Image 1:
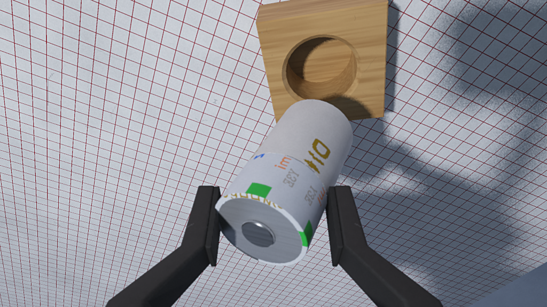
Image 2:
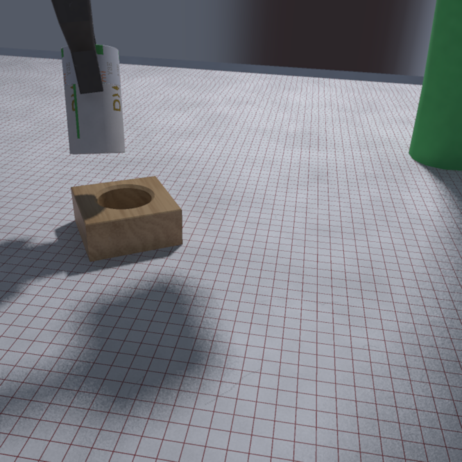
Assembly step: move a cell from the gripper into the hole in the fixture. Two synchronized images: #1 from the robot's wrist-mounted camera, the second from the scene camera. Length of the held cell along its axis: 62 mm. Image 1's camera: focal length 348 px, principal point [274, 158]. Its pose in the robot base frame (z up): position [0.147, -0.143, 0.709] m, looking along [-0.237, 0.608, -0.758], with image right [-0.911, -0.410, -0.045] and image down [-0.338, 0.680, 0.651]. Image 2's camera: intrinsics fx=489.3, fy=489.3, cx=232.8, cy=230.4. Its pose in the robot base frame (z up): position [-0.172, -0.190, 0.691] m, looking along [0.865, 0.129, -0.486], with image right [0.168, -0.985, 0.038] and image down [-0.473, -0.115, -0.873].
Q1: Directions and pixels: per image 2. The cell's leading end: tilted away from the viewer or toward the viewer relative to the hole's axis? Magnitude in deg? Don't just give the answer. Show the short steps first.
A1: If it were straight, the cell would be seen about 70° from end-on
It's seen about 90° from end-on
Its tail end leans 90 - 70 = 20° away from the viewer, so its leading end points toward the viewer
So: 20° toward
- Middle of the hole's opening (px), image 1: [321, 73]
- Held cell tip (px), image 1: [316, 132]
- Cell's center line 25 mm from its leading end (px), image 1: [297, 165]
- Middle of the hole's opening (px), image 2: [124, 196]
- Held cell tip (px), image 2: [97, 153]
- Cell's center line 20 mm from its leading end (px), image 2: [95, 120]
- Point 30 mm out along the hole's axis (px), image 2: [121, 151]
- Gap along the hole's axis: 28.6 mm
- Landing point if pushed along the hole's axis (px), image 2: [102, 196]
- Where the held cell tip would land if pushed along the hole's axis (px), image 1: [313, 98]
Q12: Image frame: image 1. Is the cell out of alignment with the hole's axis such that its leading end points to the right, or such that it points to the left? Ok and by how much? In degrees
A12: 20° right
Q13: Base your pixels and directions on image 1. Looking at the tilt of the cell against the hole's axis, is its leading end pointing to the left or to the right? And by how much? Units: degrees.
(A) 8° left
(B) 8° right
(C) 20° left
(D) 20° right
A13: D
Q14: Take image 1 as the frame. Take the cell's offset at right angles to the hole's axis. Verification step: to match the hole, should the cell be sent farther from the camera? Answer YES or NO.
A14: NO
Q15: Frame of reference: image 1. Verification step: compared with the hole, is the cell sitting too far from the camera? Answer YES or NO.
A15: YES
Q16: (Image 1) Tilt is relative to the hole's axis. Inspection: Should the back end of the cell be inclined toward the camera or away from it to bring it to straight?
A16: The back end should be inclined 5° away from the camera.
